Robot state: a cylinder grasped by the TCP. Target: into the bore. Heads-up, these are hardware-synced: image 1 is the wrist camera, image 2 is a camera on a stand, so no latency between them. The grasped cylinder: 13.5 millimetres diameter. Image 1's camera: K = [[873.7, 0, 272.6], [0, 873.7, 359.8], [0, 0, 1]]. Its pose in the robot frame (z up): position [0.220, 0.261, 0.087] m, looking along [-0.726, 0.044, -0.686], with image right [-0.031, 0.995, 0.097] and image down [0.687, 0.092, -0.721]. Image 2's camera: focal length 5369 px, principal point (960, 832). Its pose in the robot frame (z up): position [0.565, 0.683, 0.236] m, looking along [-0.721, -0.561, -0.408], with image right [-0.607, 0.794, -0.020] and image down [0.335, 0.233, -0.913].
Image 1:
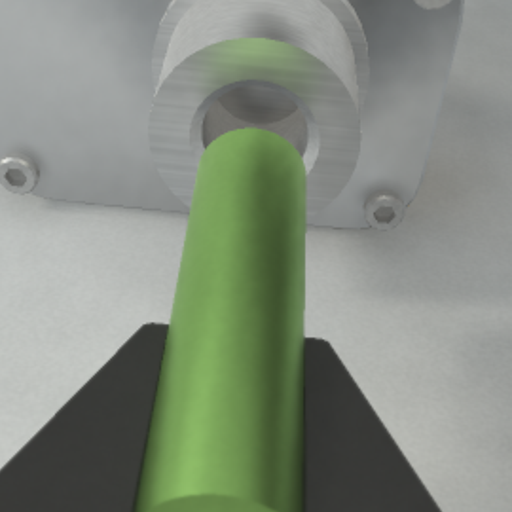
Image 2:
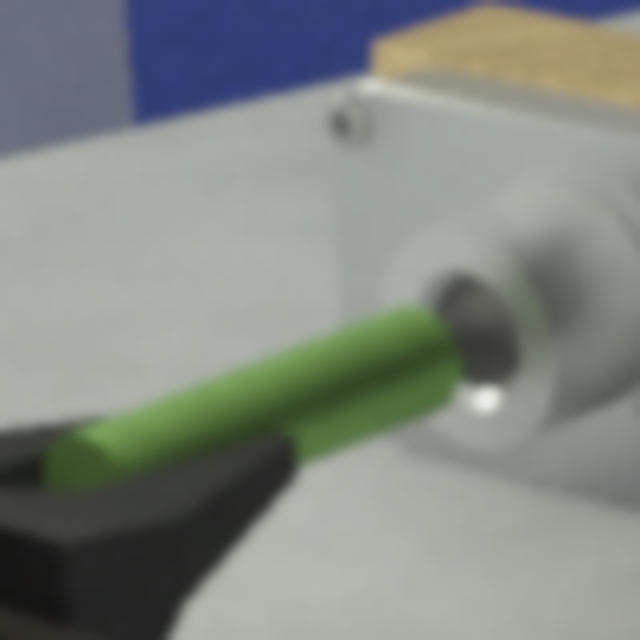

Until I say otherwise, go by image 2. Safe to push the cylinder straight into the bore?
Yes. It's lined up and straight, so guide it straight in.
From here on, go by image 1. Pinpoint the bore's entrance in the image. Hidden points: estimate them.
(254, 141)
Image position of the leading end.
(251, 177)
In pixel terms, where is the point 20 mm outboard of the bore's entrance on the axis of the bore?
(246, 230)
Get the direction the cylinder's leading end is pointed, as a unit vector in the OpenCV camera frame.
[0.03, -0.69, 0.72]
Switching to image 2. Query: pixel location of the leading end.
(418, 358)
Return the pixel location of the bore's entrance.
(468, 339)
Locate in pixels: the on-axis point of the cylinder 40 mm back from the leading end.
(178, 455)
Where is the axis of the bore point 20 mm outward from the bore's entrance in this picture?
(353, 384)
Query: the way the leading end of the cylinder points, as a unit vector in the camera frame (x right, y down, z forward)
[0.61, -0.34, 0.72]
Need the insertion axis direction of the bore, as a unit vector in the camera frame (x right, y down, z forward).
[0.61, -0.34, 0.72]
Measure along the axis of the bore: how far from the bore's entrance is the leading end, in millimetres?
8.9 mm
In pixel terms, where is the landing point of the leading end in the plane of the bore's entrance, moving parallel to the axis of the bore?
(468, 338)
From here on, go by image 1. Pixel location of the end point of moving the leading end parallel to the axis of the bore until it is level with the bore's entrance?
(255, 141)
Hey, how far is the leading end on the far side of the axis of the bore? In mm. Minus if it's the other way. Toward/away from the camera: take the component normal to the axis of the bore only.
0.0
